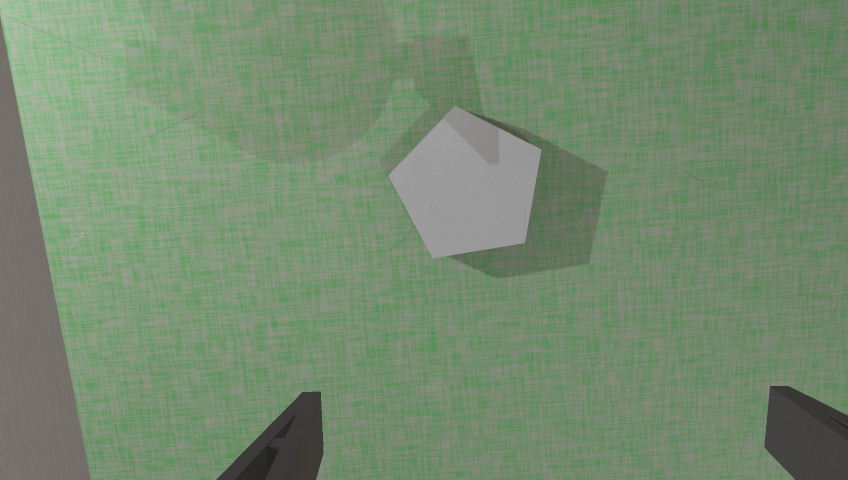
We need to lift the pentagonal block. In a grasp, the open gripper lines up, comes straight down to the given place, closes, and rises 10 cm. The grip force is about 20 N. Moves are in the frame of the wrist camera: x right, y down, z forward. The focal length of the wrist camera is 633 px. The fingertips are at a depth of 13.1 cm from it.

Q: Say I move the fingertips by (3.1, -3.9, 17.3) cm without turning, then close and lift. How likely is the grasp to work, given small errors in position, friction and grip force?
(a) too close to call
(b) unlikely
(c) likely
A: b

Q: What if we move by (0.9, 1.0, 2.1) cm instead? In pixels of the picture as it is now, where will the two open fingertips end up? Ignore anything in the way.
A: (372, 437) and (754, 432)

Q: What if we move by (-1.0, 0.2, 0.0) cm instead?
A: (273, 432) and (717, 426)

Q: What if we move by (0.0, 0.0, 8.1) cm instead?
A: (361, 352) and (635, 349)

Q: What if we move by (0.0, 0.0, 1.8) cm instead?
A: (334, 401) and (726, 396)

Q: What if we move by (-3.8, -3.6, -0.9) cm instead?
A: (121, 251) and (596, 244)

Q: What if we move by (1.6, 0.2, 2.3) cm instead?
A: (403, 401) and (782, 397)

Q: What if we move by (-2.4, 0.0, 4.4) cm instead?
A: (260, 376) and (592, 372)
